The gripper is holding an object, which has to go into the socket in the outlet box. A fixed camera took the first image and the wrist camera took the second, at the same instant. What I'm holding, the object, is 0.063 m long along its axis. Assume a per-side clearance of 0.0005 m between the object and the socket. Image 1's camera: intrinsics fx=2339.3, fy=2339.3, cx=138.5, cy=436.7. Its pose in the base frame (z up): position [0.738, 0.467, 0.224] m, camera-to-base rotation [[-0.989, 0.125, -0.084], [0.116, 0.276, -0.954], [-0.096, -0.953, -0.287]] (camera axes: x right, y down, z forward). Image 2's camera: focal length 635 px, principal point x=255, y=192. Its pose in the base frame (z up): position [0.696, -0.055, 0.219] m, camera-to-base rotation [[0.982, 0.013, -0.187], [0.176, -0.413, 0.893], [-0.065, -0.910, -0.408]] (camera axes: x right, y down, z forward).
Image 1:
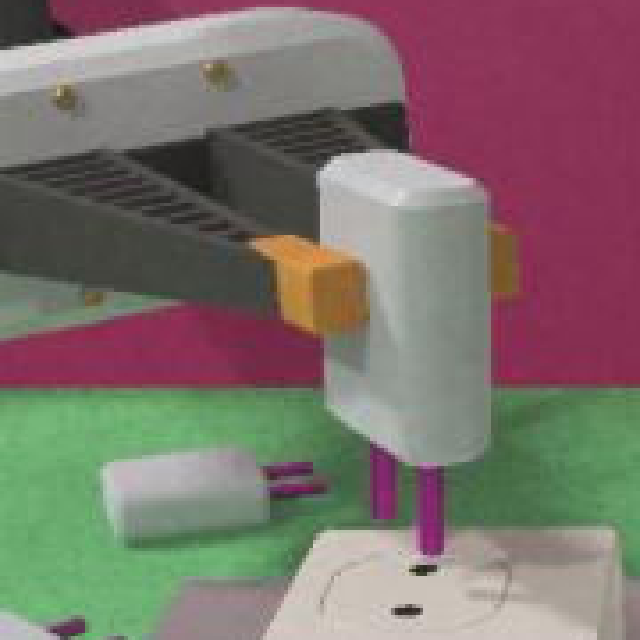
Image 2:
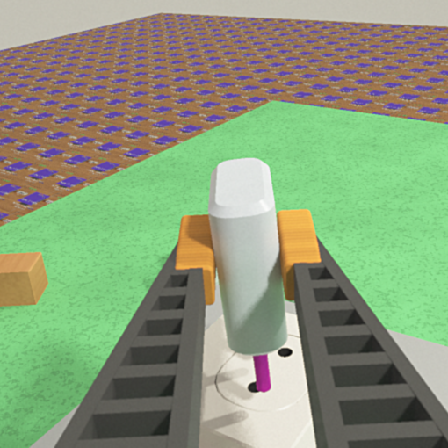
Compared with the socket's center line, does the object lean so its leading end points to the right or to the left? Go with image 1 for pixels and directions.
Left

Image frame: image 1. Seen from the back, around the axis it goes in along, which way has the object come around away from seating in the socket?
Counterclockwise

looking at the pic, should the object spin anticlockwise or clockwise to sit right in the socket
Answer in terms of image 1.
clockwise

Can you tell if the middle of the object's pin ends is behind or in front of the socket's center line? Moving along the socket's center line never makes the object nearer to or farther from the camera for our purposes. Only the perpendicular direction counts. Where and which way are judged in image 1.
Behind

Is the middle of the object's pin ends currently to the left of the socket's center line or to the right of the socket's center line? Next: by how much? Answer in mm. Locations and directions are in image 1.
Left, 0.8 mm

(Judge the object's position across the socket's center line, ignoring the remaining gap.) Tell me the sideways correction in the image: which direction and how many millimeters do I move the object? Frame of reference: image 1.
Right, 0.8 mm

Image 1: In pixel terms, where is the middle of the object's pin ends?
x=407, y=535

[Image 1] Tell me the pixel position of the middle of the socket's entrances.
x=415, y=590

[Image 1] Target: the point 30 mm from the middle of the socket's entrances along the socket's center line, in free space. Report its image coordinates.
x=404, y=418

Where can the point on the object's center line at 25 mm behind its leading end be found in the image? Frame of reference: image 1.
x=405, y=394

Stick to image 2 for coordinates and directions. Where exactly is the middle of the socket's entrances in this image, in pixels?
x=270, y=369

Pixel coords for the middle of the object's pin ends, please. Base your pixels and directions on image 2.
x=262, y=368

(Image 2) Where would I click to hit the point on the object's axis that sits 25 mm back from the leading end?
x=254, y=298

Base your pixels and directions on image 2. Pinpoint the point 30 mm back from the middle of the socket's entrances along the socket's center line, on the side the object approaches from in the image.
x=265, y=290

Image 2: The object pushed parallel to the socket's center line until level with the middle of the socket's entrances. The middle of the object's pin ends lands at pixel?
x=264, y=385

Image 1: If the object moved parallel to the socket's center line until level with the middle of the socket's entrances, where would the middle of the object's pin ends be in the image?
x=409, y=573
